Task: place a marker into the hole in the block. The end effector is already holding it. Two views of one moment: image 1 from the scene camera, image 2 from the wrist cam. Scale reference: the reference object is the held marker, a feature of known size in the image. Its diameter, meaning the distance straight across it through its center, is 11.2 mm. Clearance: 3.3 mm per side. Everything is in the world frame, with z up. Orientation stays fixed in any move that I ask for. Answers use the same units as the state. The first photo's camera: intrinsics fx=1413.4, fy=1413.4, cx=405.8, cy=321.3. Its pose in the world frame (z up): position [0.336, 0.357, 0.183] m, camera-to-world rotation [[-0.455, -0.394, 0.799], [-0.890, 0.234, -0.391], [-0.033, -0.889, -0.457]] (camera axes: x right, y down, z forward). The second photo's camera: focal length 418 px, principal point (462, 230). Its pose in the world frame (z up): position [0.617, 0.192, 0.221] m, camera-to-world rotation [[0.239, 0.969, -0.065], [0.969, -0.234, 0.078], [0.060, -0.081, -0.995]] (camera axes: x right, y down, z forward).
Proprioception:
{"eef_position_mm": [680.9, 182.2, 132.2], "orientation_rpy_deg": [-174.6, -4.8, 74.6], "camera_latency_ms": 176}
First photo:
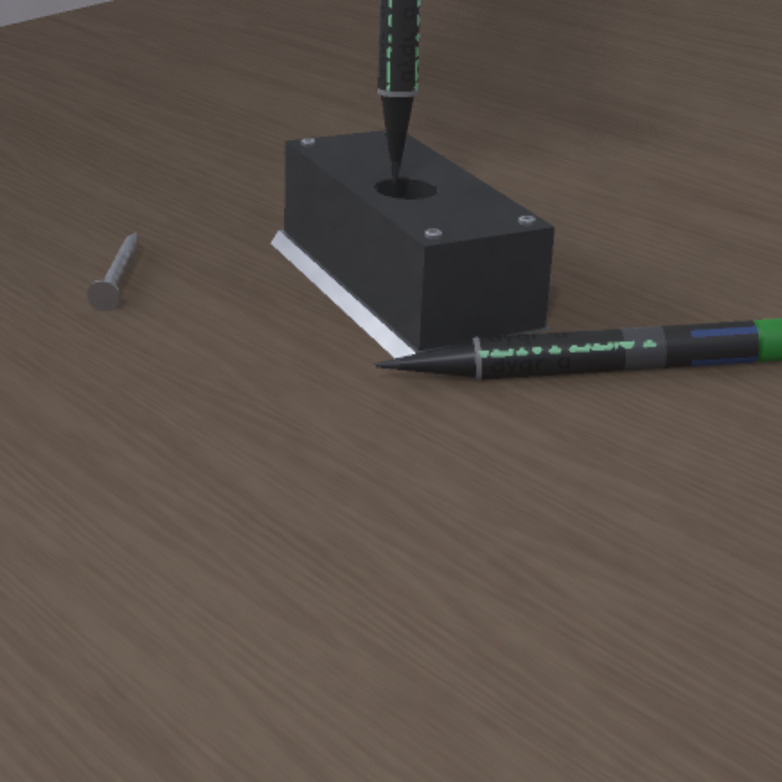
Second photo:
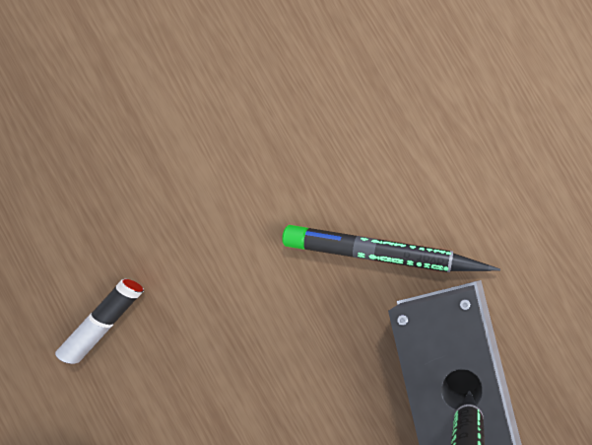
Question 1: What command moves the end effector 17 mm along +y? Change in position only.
[0.0, 17.0, 0.0]
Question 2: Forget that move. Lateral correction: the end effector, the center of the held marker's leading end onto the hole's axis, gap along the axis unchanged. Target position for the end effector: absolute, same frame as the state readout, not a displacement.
[679.8, 179.0, 131.9]
